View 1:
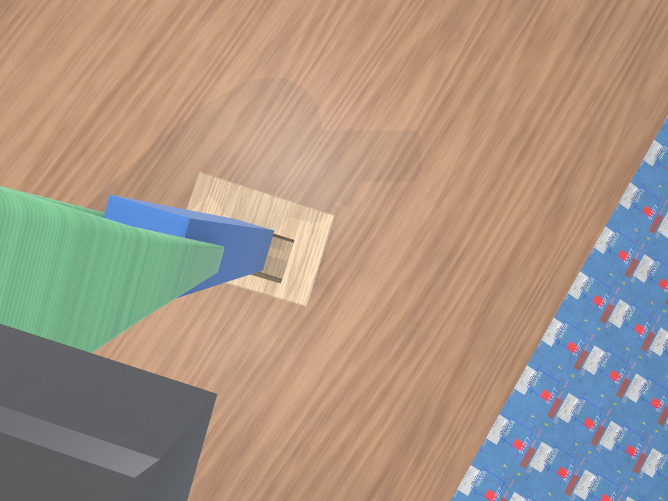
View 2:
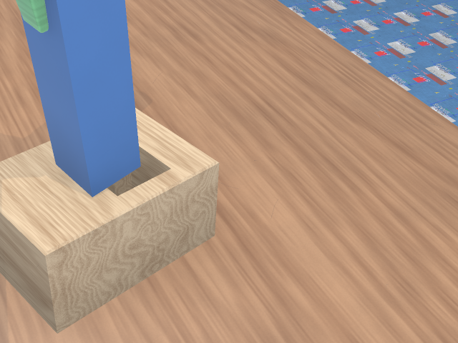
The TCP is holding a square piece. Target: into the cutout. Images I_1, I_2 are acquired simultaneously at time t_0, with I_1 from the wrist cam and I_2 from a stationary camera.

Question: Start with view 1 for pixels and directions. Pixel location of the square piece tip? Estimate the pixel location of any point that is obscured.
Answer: [249, 244]
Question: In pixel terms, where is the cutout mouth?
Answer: [265, 255]
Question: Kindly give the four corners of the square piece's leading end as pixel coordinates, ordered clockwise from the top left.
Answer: [237, 221], [272, 231], [262, 267], [227, 257]
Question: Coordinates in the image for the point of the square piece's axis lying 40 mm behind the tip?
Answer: [224, 245]
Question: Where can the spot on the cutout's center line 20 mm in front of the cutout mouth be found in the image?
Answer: [261, 254]
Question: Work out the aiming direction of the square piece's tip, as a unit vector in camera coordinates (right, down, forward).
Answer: [0.06, -0.03, 1.00]
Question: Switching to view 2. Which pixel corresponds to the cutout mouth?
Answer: [124, 166]
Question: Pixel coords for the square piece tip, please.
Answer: [98, 167]
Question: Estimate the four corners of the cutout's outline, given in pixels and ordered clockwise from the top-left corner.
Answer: [76, 163], [130, 139], [171, 168], [117, 196]
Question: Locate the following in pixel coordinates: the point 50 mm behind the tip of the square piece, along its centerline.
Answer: [84, 77]
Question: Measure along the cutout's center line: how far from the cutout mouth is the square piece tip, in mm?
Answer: 3 mm
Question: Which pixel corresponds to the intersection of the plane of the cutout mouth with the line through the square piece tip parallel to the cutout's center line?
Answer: [99, 172]
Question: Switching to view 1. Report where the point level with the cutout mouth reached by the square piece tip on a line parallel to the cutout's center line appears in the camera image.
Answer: [250, 244]
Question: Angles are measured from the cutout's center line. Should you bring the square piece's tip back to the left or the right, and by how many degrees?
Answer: The left, 9°
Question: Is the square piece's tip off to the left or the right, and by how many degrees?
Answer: The right, 9°
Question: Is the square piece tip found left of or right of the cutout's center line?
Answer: left
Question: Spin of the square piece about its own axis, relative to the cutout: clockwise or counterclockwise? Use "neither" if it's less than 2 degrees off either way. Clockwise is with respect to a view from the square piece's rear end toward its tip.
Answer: neither
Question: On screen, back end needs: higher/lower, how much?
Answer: Higher, 3°
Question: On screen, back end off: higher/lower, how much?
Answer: Lower, 3°
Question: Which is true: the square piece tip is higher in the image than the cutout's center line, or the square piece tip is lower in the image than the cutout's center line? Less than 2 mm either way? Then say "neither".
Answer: higher
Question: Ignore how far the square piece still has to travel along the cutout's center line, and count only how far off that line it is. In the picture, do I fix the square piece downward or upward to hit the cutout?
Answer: Fix it downward in the picture.
